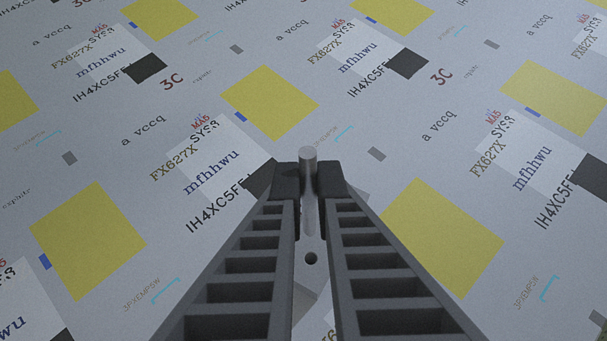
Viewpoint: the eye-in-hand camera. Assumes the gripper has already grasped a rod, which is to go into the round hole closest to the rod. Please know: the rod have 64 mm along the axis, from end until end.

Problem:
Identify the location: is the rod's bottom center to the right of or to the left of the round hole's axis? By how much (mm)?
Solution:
0.0 mm
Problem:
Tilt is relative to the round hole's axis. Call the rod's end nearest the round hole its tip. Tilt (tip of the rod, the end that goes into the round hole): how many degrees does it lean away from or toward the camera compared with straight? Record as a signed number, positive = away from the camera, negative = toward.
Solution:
-12°
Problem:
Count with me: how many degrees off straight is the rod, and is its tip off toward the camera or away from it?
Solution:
12 degrees, toward the camera.
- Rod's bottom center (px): [310, 233]
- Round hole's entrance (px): [310, 258]
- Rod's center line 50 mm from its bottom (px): [308, 174]
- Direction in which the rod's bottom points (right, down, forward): [0.03, 0.66, 0.75]
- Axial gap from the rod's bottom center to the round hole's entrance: 52.1 mm
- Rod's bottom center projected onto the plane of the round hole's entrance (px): [310, 259]
